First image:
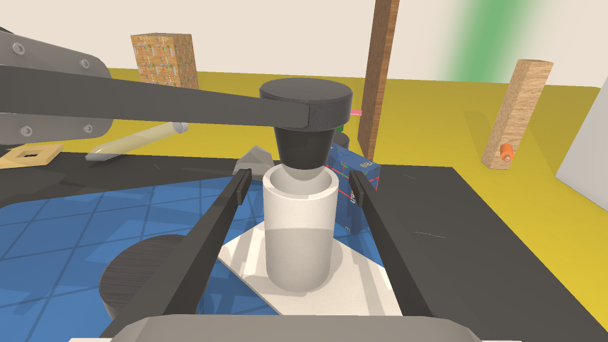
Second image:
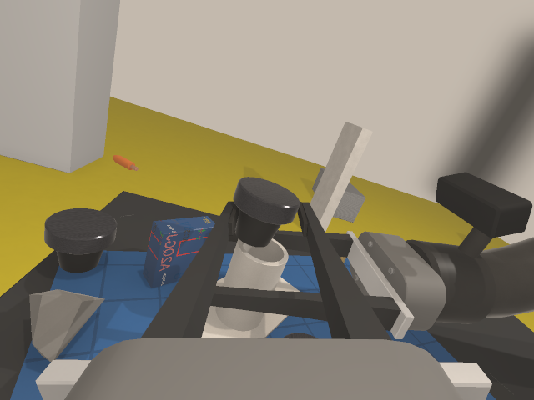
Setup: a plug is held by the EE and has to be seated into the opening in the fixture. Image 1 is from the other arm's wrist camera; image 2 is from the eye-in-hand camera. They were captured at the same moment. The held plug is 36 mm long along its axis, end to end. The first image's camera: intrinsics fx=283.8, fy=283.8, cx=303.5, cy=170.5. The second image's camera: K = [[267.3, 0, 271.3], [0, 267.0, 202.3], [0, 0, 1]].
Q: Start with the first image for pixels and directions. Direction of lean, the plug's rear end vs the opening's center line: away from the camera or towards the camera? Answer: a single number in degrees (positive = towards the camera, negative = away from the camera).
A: 1
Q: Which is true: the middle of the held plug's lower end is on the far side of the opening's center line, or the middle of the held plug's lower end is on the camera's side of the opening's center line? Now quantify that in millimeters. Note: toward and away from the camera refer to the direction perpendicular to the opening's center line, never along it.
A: far side, 10.2 mm
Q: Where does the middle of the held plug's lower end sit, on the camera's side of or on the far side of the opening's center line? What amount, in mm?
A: far side, 10.2 mm
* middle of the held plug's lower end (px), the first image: [303, 157]
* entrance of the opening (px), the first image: [301, 178]
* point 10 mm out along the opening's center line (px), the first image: [301, 160]
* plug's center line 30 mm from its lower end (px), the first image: [305, 101]
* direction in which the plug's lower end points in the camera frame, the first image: [-0.04, 0.87, 0.50]
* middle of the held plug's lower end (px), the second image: [252, 236]
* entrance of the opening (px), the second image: [263, 247]
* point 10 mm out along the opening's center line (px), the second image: [267, 236]
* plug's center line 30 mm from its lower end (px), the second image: [267, 199]
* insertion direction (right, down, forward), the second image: [-0.33, 0.88, 0.36]
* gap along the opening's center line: 6.3 mm
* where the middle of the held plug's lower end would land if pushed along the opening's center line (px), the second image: [249, 244]
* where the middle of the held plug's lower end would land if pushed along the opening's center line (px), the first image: [303, 168]
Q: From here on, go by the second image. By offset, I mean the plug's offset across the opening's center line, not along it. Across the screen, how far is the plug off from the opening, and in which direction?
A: 10.1 mm to the left
